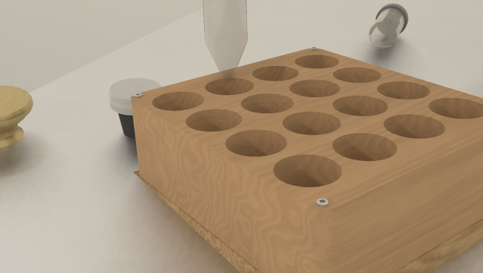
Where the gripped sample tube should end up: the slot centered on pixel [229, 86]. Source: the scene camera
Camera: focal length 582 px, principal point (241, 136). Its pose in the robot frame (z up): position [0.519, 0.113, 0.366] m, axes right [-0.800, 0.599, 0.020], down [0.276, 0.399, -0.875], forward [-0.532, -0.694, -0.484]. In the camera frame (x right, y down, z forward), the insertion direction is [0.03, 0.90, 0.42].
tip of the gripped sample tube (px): (227, 77)
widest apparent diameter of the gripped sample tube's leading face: 10 px
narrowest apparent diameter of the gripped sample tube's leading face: 3 px
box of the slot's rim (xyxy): [204, 78, 254, 95]
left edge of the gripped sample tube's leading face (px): (222, 77)
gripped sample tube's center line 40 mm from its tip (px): (225, 17)
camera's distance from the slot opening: 36.7 cm
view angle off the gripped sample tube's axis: 71 degrees
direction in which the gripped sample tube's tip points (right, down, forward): [0.03, 0.90, 0.42]

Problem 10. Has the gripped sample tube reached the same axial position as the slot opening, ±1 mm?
yes
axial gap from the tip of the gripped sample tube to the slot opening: 0.2 mm
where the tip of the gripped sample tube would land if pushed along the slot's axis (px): (227, 77)
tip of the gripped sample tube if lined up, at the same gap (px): (229, 86)
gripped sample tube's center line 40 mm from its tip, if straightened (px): (225, 17)

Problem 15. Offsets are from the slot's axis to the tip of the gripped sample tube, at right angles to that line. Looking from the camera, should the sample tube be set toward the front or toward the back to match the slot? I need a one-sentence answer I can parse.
It should be set toward the front.

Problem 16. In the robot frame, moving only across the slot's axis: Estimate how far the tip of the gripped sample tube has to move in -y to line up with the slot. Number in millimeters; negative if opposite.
-13.5

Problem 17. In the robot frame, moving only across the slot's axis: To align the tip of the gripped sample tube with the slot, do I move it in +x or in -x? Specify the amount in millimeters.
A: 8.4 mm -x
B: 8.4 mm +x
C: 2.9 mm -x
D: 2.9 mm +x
B

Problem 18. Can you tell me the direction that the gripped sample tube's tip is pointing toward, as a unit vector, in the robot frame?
[0.00, 0.08, -1.00]

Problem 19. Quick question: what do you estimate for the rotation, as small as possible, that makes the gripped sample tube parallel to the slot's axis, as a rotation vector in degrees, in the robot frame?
[0, 0, 0]
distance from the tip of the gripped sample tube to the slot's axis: 16.0 mm
